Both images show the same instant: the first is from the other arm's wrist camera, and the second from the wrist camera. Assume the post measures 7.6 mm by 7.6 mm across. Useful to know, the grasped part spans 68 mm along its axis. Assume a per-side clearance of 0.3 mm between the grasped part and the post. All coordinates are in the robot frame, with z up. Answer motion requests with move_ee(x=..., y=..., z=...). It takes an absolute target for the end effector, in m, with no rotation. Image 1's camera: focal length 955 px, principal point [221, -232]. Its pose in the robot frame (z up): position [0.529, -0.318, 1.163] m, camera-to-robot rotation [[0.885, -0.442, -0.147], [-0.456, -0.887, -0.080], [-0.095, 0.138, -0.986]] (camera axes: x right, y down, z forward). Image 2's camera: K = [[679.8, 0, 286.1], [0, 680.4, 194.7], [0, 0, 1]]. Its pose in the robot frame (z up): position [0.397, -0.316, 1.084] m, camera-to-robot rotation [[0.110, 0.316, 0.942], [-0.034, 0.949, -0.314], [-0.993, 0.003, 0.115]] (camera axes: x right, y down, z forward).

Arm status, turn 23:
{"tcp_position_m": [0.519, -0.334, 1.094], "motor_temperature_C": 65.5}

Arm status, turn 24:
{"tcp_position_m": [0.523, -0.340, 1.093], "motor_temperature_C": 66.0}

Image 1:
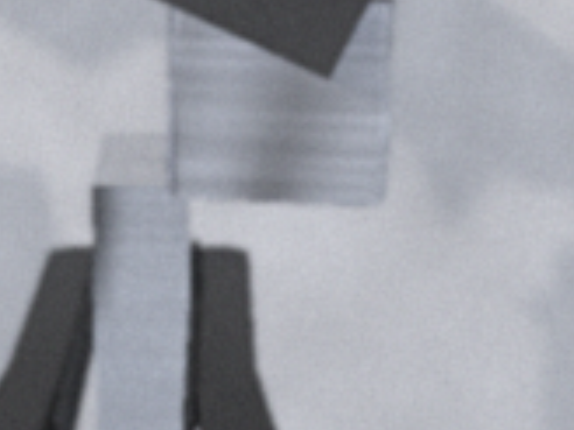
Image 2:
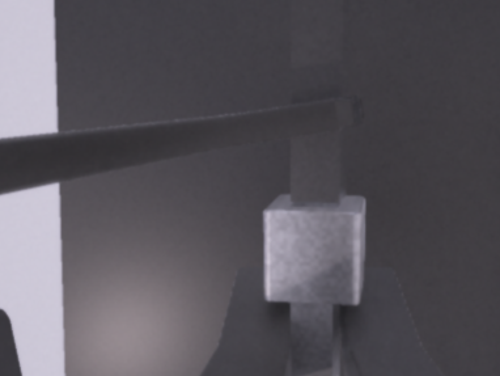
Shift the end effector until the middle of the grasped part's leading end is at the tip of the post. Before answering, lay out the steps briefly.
Now at [0.523, -0.340, 1.093]
Move by [-0.011, 0.003, -0.001]
x: 0.523 - 0.011 = 0.512
y: -0.340 + 0.003 = -0.337
z: 1.093 - 0.001 = 1.092
Final answer: move_ee(x=0.512, y=-0.337, z=1.092)
